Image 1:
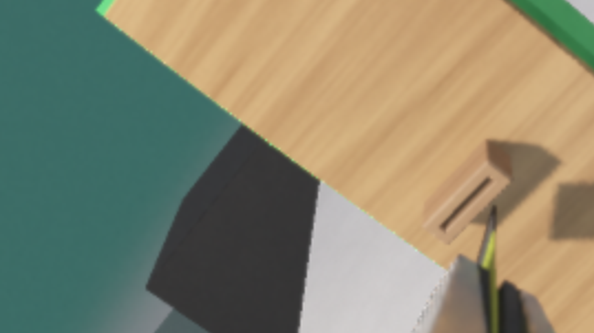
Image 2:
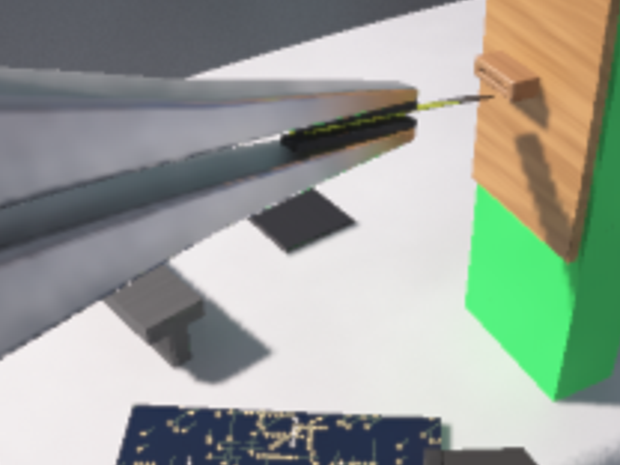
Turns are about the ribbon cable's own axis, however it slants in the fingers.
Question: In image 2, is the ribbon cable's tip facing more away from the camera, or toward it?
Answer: Away
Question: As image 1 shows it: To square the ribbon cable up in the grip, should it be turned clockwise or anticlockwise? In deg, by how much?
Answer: Clockwise, 17°
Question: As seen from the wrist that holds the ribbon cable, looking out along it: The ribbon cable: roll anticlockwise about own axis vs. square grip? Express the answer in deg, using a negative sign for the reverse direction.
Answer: 17
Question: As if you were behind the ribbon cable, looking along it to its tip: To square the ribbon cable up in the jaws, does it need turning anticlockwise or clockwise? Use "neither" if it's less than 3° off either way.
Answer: Clockwise
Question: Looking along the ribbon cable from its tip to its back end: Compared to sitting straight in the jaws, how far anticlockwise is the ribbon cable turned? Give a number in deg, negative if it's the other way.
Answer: -17
